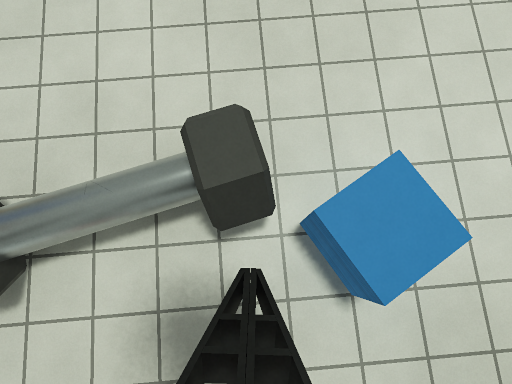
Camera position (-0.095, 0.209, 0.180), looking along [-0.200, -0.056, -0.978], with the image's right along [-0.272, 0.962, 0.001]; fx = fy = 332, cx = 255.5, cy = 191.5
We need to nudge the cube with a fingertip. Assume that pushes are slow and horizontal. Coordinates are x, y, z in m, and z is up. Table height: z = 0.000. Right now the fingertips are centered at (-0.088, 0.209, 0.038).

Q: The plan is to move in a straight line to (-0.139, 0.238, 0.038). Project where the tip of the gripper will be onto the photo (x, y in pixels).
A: (347, 181)

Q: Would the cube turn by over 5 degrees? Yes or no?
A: Yes
